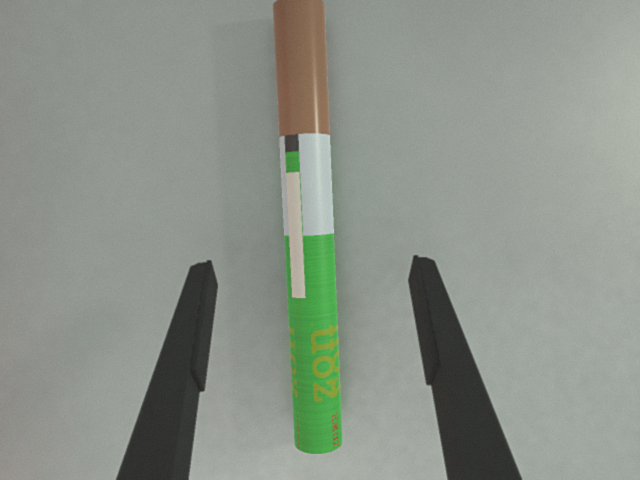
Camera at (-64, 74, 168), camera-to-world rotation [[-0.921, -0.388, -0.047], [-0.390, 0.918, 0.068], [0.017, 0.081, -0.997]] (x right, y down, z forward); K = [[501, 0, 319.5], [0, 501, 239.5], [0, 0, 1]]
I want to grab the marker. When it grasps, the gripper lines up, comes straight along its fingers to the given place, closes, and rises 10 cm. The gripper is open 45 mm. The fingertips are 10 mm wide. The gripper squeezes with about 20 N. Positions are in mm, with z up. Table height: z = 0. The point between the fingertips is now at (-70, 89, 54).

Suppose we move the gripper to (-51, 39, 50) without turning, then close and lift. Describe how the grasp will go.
The fingers miss it, and close on air.

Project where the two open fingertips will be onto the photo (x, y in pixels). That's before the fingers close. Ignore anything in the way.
(220, 38) and (416, 35)

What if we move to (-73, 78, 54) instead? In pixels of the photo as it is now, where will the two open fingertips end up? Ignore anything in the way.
(245, 232) and (441, 228)

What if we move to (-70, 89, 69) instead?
(200, 283) and (425, 278)

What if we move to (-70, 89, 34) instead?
(229, 261) and (395, 257)

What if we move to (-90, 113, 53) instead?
(256, 395) and (445, 389)

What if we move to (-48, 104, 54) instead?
(100, 293) and (296, 288)

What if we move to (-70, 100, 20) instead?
(222, 290) and (372, 286)

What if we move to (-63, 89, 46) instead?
(195, 257) and (378, 252)
